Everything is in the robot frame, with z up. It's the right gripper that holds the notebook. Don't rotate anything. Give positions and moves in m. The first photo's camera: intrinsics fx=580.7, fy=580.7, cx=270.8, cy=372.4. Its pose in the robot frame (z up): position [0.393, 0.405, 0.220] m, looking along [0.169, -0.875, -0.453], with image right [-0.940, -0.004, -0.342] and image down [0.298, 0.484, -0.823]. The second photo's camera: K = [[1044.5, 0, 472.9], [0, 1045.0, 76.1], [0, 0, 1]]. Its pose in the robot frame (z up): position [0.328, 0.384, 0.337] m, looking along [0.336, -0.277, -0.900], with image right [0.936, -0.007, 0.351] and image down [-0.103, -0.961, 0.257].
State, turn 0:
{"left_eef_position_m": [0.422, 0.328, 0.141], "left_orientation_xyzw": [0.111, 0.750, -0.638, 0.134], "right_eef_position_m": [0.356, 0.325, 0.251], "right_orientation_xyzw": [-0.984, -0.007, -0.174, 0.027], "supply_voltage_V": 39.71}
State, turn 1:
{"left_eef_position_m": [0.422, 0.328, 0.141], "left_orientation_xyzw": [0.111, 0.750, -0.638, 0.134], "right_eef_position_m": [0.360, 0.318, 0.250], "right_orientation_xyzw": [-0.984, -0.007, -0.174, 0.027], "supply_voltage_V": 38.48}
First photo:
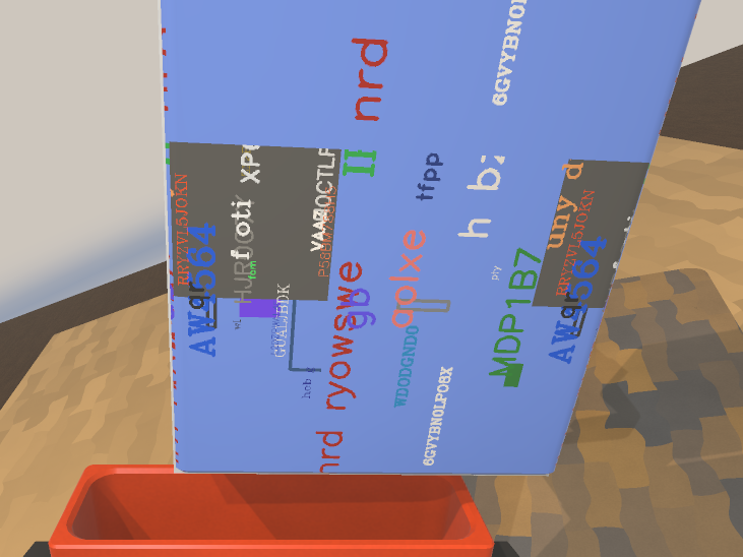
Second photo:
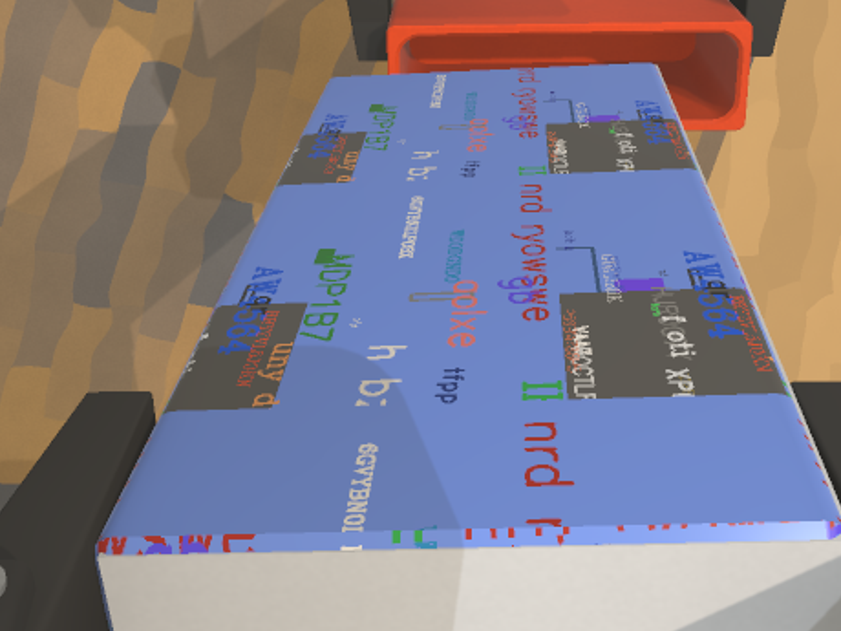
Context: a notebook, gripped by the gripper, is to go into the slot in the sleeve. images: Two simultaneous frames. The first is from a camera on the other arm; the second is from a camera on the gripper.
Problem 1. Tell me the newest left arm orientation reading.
[0.111, 0.750, -0.638, 0.134]
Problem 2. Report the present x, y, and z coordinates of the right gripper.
[0.360, 0.318, 0.250]
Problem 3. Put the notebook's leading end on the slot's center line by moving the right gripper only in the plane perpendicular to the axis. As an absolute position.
[0.375, 0.319, 0.255]
